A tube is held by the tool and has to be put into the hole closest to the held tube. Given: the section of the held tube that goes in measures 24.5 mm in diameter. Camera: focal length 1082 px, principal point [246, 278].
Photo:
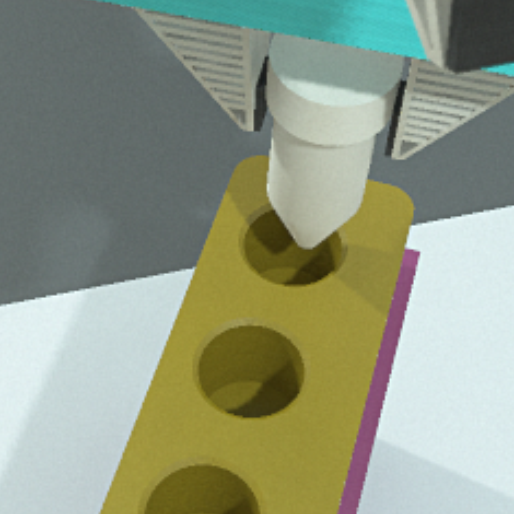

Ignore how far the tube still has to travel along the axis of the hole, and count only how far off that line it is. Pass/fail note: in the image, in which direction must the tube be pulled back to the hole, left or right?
Left
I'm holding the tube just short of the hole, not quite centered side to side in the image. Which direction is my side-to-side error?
Rightward.
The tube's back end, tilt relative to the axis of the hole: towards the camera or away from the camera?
towards
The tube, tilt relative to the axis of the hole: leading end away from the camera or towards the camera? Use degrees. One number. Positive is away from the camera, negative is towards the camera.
2
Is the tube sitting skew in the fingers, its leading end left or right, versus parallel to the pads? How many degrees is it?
left, 1°
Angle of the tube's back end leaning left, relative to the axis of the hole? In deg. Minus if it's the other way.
-1
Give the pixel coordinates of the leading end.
[307, 239]
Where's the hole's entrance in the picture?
[293, 242]
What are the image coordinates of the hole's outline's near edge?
[288, 282]
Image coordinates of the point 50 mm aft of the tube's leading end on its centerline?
[326, 115]
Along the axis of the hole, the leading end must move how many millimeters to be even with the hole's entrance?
1.5 mm
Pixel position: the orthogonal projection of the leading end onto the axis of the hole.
[293, 238]
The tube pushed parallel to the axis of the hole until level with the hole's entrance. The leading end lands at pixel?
[306, 242]
